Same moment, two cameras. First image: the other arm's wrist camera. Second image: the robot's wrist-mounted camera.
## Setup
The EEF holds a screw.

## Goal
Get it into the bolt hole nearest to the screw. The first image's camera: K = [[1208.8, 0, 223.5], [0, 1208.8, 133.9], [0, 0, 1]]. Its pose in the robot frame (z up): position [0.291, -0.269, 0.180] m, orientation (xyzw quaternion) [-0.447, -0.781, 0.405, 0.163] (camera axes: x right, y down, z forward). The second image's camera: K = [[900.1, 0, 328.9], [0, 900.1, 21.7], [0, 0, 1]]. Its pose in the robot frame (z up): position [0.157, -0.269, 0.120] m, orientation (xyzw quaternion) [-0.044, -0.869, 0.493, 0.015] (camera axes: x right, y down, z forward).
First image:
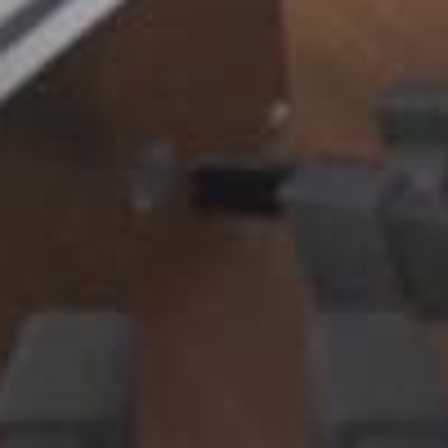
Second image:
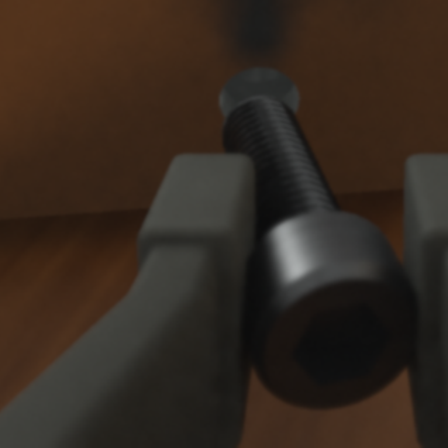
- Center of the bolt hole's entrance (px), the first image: [151, 176]
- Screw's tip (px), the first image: [202, 181]
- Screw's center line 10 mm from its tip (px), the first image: [249, 185]
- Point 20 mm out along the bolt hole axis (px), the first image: [238, 207]
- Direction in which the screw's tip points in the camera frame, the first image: [-0.87, -0.04, 0.48]
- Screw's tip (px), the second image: [258, 129]
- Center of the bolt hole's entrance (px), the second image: [259, 100]
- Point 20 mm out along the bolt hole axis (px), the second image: [263, 179]
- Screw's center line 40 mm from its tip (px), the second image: [320, 287]
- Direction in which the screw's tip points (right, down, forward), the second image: [-0.24, -0.34, 0.91]
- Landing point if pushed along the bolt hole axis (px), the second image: [257, 83]
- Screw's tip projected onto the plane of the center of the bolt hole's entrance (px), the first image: [148, 162]
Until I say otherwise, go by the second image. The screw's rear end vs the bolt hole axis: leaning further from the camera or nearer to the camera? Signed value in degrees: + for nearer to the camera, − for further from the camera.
10
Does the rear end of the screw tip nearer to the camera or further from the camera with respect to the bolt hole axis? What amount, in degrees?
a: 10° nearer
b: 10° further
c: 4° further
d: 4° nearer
a
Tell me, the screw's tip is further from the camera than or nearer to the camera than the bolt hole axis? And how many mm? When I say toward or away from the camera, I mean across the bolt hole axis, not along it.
Nearer, 4 mm
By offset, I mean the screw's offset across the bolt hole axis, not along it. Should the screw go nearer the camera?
No
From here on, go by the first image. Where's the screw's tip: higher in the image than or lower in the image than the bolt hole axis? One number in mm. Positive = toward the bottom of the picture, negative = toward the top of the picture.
-2
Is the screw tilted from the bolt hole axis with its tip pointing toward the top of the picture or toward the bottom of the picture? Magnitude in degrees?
Down, 13°
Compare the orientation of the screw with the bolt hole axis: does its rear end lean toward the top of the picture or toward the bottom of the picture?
Up
